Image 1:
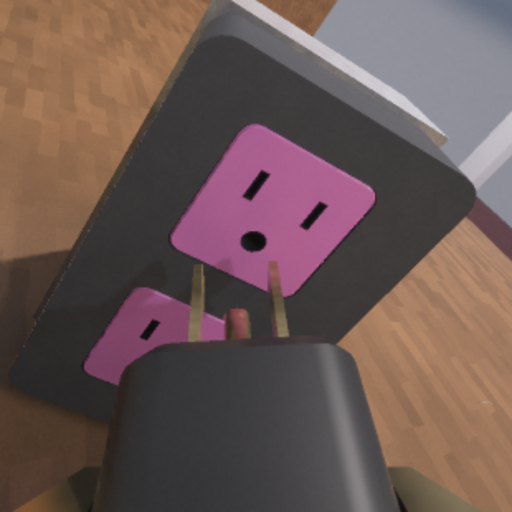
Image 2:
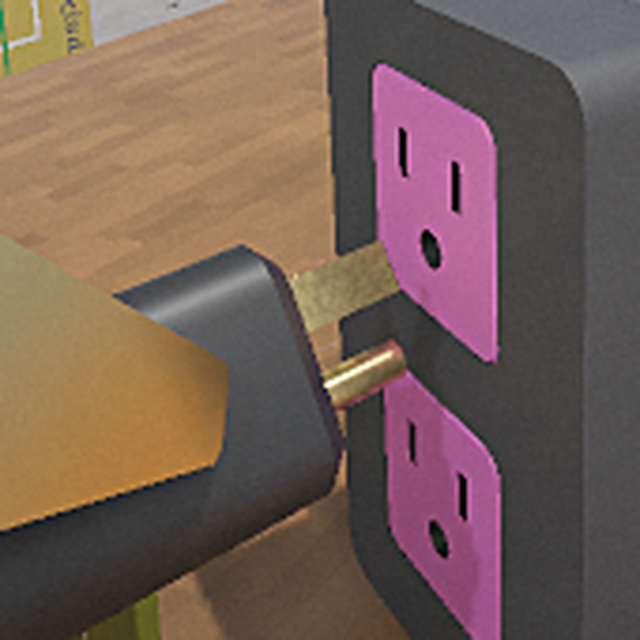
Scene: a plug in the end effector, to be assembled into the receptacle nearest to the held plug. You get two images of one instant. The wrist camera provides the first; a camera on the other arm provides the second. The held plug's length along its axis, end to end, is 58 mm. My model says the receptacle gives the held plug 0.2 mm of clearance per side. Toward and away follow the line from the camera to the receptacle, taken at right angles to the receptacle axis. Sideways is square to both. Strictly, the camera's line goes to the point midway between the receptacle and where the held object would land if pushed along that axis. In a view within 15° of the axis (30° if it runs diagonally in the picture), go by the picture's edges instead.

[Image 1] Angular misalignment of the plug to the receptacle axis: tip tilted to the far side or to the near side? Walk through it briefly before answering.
Tip at [236, 293]
20 mm back along its center line: [241, 419]
If it were straight, that would be at [232, 412]
The difference has a component of 8.5 px to the far side
At about 4.62 px/mm, that's 8.5 / 4.62 = 1.8 mm
Its back end leans asin(1.8 / 20) = 5° that way, so its tip points to the near side
Answer: near side
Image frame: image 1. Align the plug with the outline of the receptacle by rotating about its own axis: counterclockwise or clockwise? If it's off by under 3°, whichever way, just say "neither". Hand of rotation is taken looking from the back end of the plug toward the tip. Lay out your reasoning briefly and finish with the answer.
Across its tip, its midline runs from [196, 295] to [275, 291]
Matched to the receptacle, that would run from [201, 280] to [268, 305]
So it's rolled about 32° counterclockwise
Answer: clockwise
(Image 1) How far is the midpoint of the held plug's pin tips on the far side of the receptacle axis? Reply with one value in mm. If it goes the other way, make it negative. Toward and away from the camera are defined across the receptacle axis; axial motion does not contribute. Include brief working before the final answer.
Image 1: tip at [236, 293], receptacle at [270, 220]
Image 2: tip at [381, 311], receptacle at [429, 207]
Let g be the gap along the axis, d the offset away from image 1's camera, and s the offset to the right in image 1
s ≈ -6.5 mm
In image 1 it looks 12.3 mm out along the axis: 0.61 g + 0.79 d + 0.05 s = 12.3
In image 2 it looks 9.4 mm out along the axis: 0.89 g - 0.03 d - 0.46 s = 9.4
Solving: g = 7.5 mm, d = 10.2 mm
Answer: 10.2
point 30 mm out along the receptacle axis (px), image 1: [283, 380]
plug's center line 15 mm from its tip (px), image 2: [277, 360]
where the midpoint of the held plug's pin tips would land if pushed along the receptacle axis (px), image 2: [432, 294]
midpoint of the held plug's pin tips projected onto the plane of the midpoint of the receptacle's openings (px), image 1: [237, 263]
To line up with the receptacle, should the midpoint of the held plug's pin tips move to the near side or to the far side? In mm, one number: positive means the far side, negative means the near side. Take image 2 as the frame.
-6.4
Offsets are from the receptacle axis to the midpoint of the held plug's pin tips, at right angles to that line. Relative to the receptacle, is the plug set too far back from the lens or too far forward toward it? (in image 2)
Too far back from the lens, 6.4 mm.
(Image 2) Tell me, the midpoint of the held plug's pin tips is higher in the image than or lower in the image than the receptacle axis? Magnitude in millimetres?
lower, 10.3 mm
